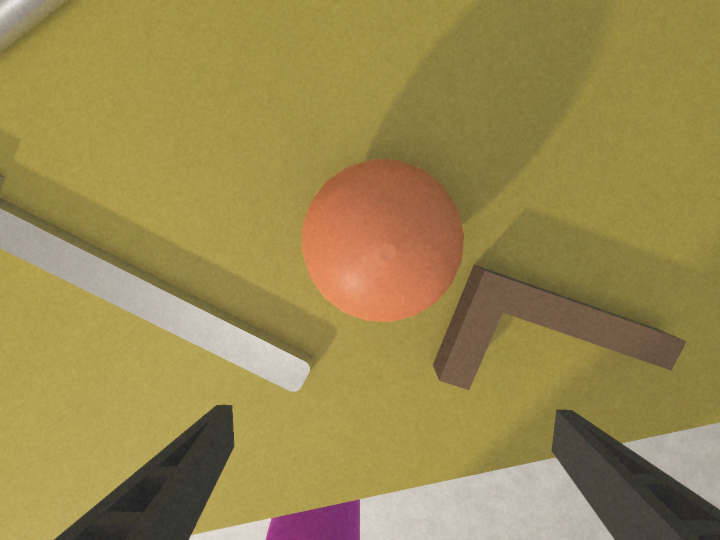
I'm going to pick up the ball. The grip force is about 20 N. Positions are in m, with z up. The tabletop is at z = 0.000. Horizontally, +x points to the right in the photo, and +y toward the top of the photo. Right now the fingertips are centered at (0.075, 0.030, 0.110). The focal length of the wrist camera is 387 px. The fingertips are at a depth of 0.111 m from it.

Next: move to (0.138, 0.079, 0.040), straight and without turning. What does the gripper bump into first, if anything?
The ball
